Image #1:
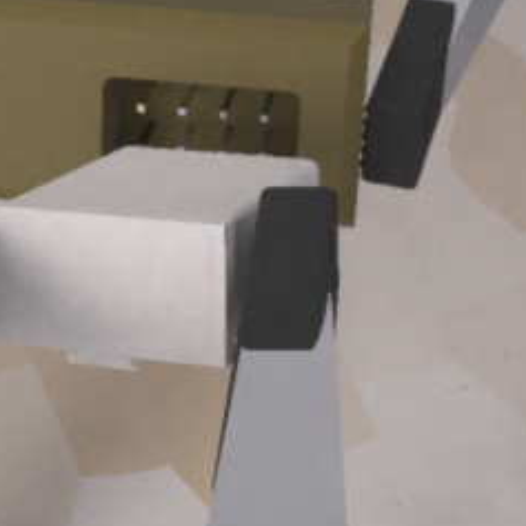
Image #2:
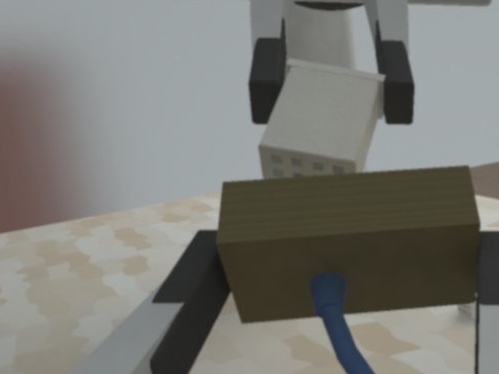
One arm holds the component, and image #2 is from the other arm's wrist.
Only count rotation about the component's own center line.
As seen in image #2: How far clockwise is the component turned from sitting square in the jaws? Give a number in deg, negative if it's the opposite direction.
-1
